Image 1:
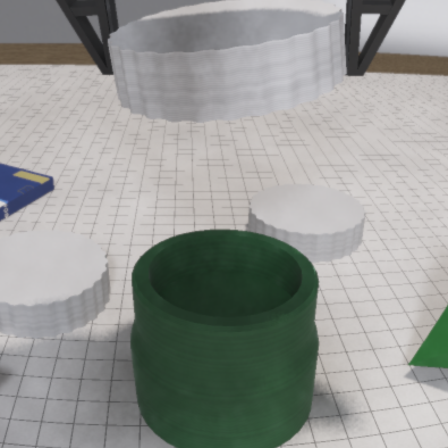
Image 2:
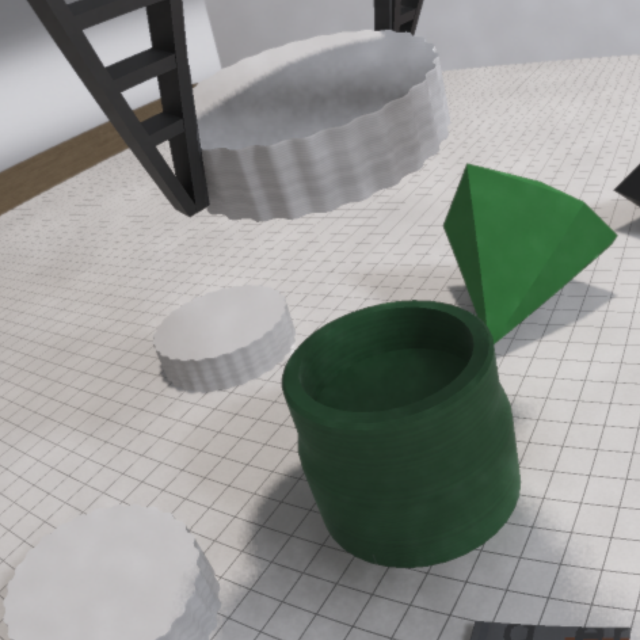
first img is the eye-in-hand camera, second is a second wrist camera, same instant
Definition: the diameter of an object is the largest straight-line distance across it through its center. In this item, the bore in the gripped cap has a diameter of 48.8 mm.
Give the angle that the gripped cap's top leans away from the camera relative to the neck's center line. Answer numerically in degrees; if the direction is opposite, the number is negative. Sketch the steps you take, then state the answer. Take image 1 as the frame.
If it were straight, the gripped cap would be seen about 78° from end-on
It's seen about 73° from end-on
Its top leans 78 - 73 = 5° closer to the camera, so its bottom points farther from the camera
So: -5
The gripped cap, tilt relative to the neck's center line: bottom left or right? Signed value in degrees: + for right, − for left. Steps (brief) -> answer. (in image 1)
Bottom at [231, 77]
10 mm back along its center line: [226, 35]
If it were straight, that would be at [233, 34]
The difference has a component of 6.9 px left
At about 4.38 px/mm, that's 6.9 / 4.38 = 1.6 mm
Its top leans asin(1.6 / 10) = 9° that way, so its bottom points right
So: 9
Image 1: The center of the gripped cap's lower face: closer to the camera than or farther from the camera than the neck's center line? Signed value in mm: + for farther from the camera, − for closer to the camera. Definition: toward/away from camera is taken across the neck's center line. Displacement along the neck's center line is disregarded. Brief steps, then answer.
Image 1: bottom at [231, 77], neck at [225, 271]
Image 2: bottom at [316, 143], neck at [385, 354]
Let g be the gap along the axis, d the offset away from image 1's camera, and s the offset to the right in image 1
s ≈ 0.1 mm
In image 1 it looks 44.0 mm out along the axis: 0.85 g + 0.53 d = 44.0
In image 2 it looks -3.2 mm across the axis (right is positive): -0.78 d + 0.63 s = -3.2
Solving: g = 49.2 mm, d = 4.2 mm
So: 4.2
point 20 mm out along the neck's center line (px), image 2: [365, 276]
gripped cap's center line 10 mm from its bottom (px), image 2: [303, 97]
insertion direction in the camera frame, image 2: [0.20, 0.92, 0.34]
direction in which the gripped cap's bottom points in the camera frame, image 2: [0.20, 0.84, 0.51]
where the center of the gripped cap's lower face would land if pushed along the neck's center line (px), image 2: [369, 351]
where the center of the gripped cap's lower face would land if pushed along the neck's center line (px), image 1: [225, 262]
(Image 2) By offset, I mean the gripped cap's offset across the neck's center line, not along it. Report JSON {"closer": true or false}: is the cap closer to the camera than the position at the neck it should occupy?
{"closer": false}
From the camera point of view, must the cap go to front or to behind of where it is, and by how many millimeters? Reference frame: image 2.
To front, 2.8 mm
